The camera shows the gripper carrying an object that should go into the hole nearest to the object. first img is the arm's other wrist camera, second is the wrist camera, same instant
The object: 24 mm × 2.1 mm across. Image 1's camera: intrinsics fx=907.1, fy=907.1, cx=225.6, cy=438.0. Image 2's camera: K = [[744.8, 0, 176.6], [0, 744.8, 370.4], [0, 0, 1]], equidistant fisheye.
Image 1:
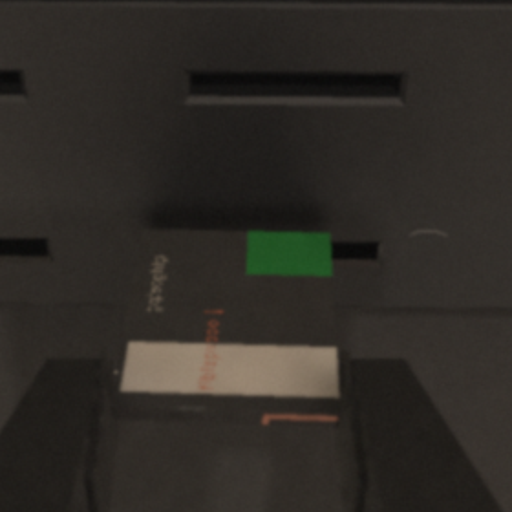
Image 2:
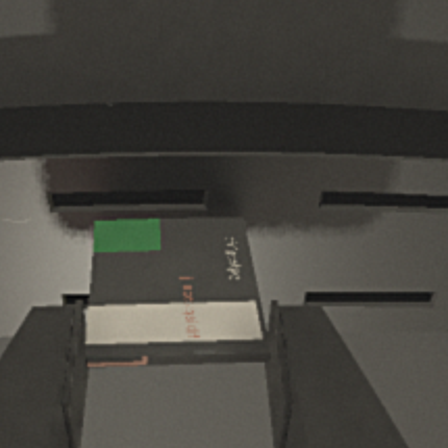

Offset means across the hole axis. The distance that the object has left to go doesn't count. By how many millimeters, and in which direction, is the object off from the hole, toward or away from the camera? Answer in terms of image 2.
3.2 mm away from the camera

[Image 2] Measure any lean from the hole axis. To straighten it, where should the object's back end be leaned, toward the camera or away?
It should be leaned away from the camera.
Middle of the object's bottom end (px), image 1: (235,237)
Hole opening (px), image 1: (286,253)
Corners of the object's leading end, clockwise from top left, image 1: (142,227), (329,232), (328,246), (143,241)
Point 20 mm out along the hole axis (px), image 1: (291,347)
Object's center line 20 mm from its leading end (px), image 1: (229,341)
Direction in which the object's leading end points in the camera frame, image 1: [0.04, -0.74, 0.67]
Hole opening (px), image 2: (127,200)
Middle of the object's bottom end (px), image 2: (169,223)
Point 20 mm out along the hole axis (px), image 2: (123,283)
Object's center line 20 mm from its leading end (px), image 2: (174,301)
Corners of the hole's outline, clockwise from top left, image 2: (51,196), (204,193), (203,206), (53,209)
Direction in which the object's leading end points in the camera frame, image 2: [-0.04, -0.70, 0.71]
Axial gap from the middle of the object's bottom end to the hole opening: 1.7 mm
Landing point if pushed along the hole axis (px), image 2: (169,217)
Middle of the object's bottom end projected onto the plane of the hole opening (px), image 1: (235,229)

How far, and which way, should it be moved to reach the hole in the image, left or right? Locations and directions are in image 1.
6.5 mm right

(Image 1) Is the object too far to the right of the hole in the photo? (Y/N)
N
